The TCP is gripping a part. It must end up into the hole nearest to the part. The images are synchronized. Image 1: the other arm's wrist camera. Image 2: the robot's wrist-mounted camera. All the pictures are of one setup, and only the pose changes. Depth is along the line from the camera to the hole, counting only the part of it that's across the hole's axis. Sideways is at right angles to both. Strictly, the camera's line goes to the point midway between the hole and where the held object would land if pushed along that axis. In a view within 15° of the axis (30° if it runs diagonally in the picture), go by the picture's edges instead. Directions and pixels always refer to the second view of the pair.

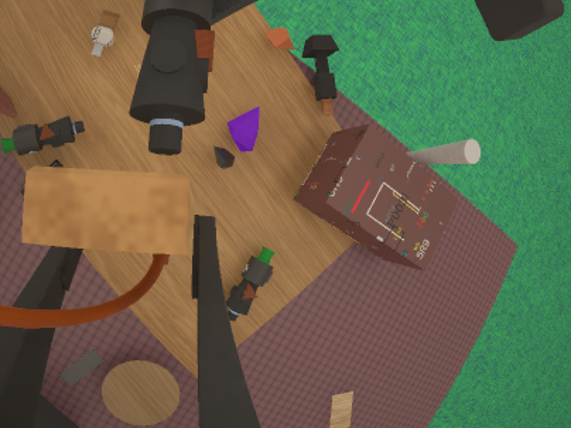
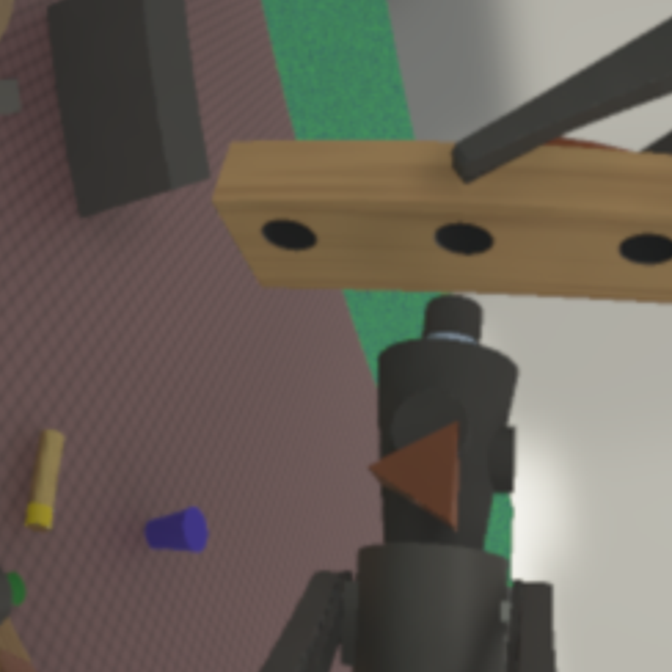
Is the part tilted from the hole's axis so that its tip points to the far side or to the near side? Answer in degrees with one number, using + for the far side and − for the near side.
0
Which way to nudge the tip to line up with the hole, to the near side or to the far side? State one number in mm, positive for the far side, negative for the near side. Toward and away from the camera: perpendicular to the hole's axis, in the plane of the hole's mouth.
0.0
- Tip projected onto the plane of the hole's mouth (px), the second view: (463, 239)

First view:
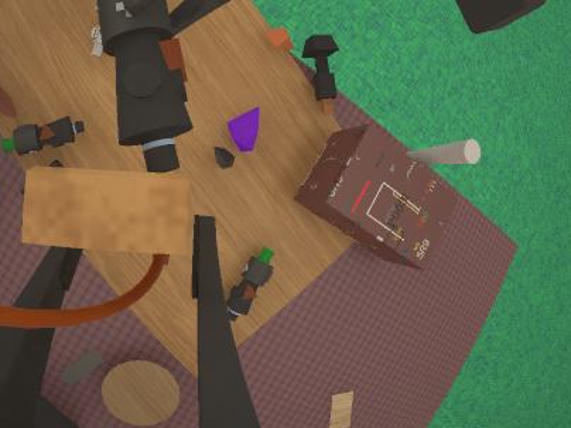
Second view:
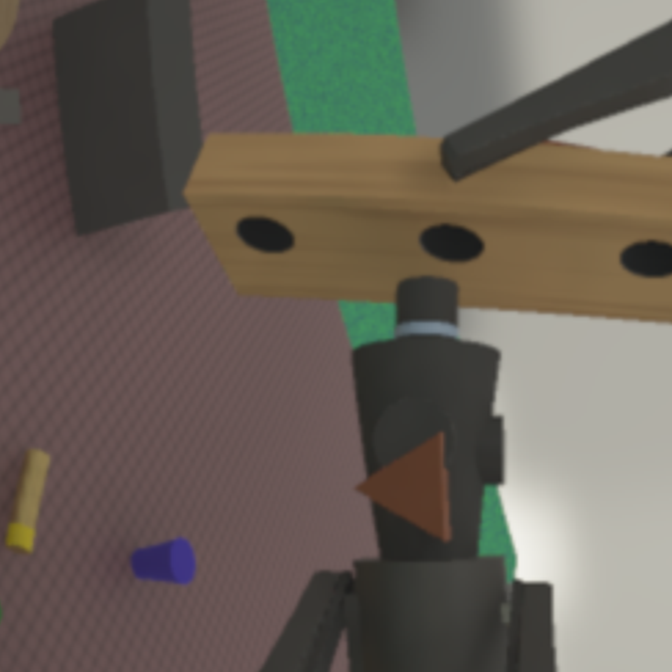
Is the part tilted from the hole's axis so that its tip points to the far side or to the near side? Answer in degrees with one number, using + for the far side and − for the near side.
-15
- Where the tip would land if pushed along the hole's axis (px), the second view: (436, 243)

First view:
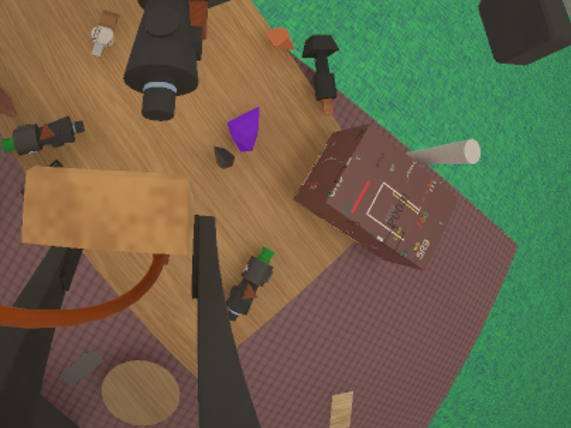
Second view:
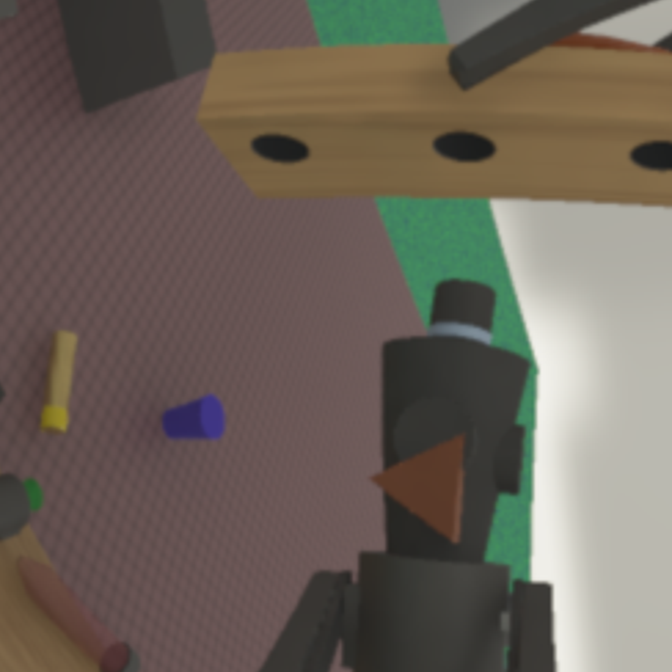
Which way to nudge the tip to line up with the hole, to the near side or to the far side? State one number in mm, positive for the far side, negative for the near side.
-2.4
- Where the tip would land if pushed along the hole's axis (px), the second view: (480, 155)
